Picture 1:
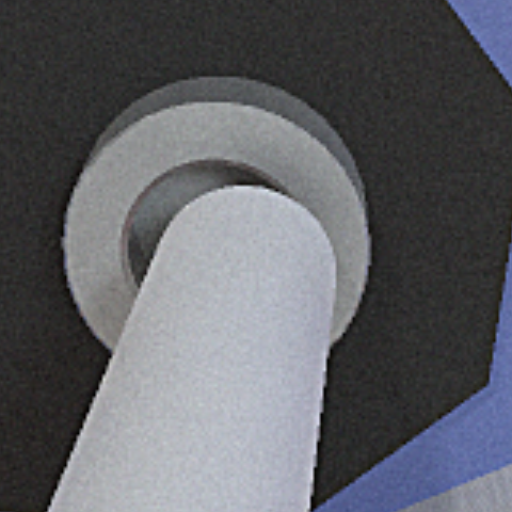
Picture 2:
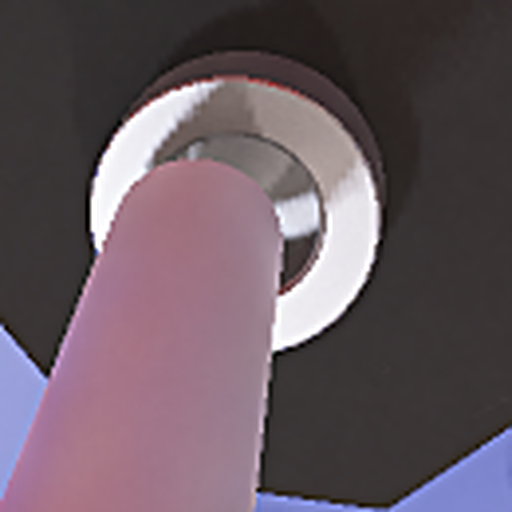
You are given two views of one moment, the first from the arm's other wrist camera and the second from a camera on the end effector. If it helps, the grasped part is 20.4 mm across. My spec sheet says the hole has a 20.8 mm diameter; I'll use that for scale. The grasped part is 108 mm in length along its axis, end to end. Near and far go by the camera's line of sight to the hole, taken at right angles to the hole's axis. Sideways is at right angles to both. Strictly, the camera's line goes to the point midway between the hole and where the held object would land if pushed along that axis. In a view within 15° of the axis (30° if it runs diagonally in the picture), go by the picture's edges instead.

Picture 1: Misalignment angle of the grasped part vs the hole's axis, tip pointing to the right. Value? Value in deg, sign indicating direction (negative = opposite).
2.4
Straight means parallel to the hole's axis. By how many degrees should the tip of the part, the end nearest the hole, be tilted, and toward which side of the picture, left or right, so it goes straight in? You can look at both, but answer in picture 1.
2.4° to the left
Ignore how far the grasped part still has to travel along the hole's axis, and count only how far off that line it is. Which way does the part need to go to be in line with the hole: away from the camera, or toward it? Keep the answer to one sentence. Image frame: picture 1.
It needs to go away from the camera.
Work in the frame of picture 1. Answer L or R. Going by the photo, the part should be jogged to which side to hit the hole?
L
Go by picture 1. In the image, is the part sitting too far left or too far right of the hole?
Right
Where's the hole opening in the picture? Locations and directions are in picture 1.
(217,252)
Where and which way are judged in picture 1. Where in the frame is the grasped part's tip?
(246,273)
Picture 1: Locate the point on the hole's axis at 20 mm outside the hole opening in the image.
(208,304)
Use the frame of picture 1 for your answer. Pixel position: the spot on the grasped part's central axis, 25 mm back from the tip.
(227,343)
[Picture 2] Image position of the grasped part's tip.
(196,242)
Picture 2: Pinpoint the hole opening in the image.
(234,220)
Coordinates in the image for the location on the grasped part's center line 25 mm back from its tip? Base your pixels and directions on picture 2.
(179,312)
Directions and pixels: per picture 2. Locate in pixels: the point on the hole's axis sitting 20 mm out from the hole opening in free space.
(217,270)
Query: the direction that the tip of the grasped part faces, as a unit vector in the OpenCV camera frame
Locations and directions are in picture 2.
[-0.04, -0.33, 0.94]
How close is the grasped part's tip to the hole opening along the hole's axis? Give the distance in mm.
9 mm
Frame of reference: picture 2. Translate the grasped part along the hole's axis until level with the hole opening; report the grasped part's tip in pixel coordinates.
(205,220)
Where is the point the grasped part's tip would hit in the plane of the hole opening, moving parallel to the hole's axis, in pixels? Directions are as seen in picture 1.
(248,251)
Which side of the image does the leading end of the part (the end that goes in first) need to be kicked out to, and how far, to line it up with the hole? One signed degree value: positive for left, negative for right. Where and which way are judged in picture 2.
-2.3°
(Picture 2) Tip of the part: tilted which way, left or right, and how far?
2.3° to the left
